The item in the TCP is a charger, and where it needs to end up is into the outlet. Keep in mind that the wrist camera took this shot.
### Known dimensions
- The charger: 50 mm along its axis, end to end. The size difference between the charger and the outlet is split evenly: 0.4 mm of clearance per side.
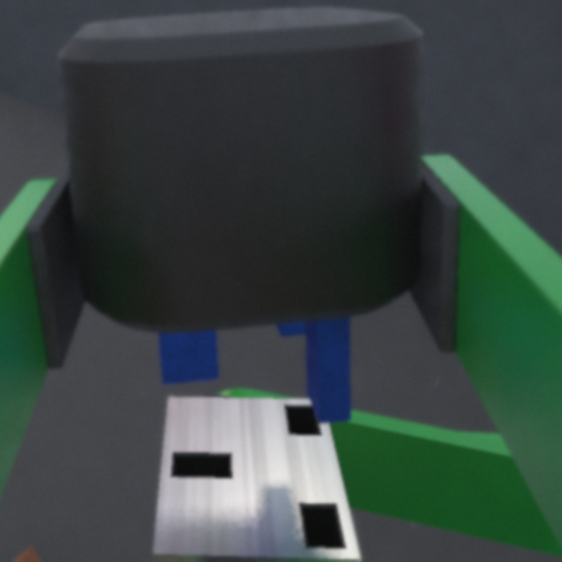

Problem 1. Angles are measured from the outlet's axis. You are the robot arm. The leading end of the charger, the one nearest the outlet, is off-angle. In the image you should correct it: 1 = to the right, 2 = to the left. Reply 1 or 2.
2
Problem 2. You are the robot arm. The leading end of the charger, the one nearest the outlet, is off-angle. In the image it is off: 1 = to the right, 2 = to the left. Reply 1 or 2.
1
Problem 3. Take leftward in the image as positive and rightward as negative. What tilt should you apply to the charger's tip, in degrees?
3°
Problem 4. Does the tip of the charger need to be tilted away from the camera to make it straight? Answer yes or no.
yes
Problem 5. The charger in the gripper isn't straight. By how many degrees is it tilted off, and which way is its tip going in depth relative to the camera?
3°, tip toward the camera
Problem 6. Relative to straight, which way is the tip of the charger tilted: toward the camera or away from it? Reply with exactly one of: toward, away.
toward
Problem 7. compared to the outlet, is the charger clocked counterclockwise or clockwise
counterclockwise
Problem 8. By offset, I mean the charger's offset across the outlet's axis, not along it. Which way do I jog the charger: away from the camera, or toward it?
away
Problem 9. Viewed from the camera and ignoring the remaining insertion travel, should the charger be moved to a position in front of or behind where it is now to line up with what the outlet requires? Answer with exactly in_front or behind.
behind
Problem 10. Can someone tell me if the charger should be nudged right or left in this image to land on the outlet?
It should be nudged right.
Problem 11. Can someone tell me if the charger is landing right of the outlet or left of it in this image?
It's landing left of it.
